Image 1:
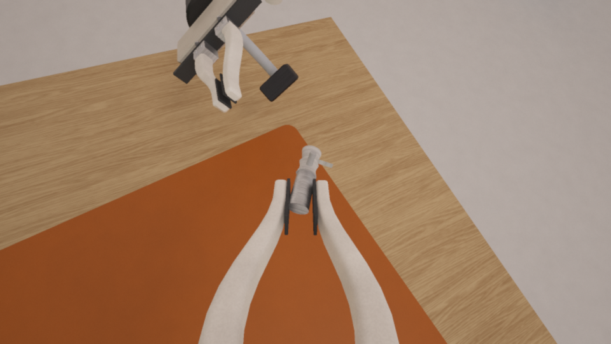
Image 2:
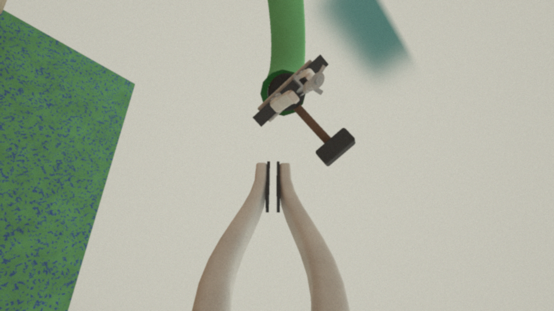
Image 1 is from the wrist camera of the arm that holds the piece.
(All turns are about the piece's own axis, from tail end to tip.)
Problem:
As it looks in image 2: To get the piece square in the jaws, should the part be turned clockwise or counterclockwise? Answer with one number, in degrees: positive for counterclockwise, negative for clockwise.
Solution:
-16
